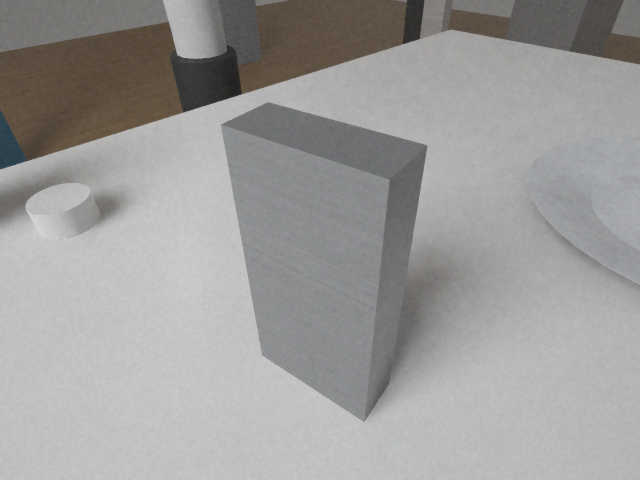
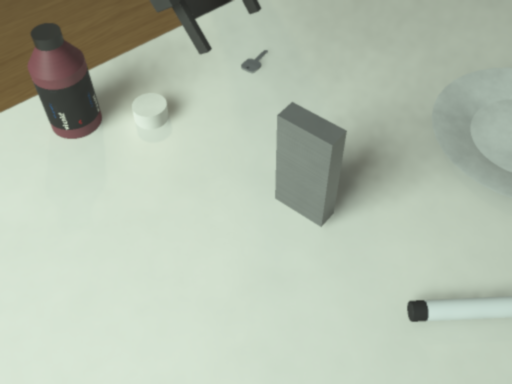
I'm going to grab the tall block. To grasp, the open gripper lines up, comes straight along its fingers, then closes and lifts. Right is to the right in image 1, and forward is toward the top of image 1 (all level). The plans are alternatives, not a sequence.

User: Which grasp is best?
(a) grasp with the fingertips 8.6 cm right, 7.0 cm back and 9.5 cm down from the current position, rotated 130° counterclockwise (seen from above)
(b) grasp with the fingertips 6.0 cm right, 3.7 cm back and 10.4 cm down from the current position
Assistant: (b)
